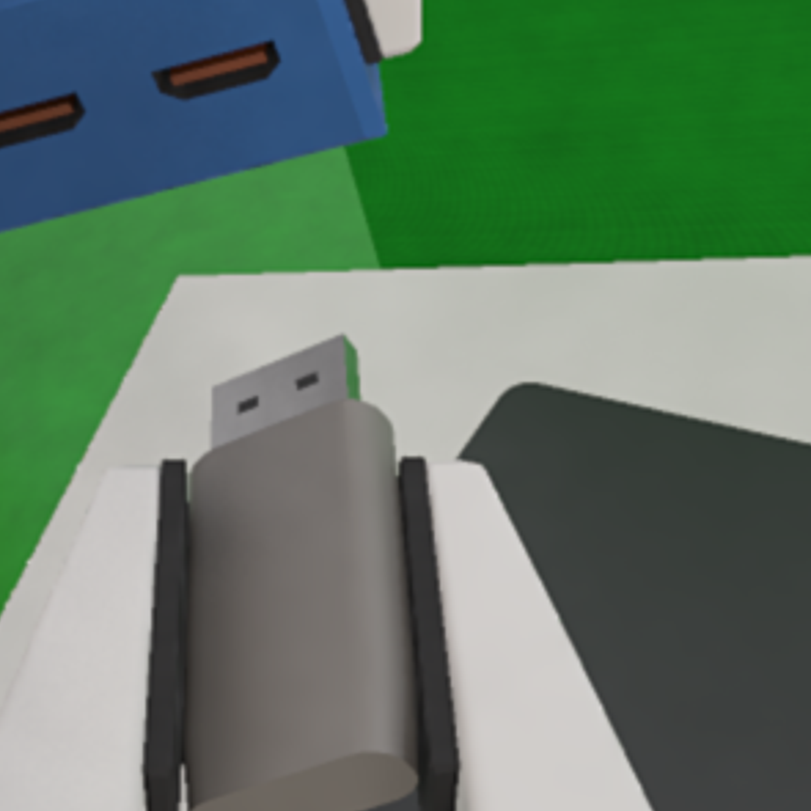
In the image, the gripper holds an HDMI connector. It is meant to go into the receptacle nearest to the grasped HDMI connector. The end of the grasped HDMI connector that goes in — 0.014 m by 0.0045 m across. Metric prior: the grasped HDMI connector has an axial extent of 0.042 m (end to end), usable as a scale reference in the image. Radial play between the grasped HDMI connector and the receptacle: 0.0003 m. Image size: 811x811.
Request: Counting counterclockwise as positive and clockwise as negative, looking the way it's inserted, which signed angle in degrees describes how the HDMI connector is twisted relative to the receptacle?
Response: 13°
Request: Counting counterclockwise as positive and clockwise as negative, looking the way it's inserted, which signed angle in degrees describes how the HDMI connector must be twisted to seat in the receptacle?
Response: -13°
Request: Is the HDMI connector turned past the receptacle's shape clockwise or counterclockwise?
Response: counterclockwise
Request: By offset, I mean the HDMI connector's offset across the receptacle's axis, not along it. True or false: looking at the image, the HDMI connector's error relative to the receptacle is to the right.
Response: True
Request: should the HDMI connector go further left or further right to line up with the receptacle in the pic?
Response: further left
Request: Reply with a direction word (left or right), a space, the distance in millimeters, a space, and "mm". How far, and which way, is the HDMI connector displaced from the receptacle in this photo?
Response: right 6 mm
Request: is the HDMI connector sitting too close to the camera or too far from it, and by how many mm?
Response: too far from the camera, 1 mm
